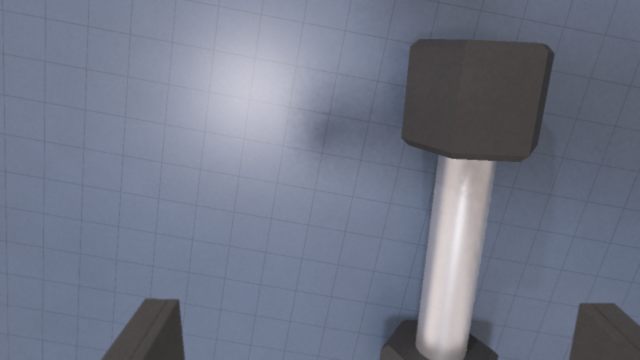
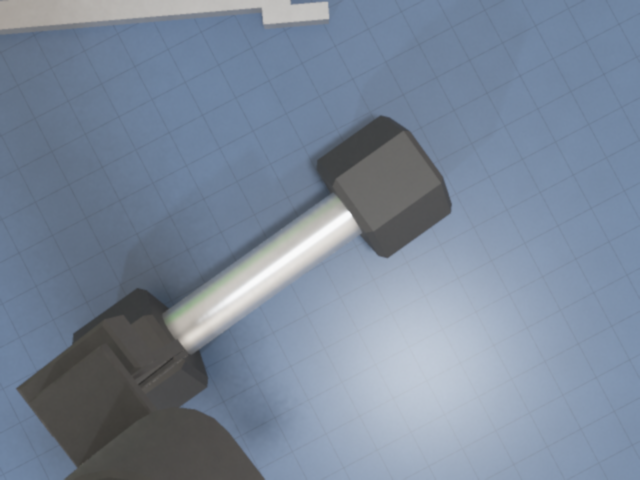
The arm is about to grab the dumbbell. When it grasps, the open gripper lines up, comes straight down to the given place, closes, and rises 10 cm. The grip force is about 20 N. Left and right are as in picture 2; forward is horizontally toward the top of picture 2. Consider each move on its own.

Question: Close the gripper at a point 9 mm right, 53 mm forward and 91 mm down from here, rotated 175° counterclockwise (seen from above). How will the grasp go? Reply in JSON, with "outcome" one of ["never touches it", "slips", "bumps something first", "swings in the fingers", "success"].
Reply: {"outcome": "never touches it"}

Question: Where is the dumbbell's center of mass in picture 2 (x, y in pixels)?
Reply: (262, 273)

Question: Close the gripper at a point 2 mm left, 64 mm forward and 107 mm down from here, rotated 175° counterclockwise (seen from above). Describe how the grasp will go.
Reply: It slips out of the fingers as they lift.
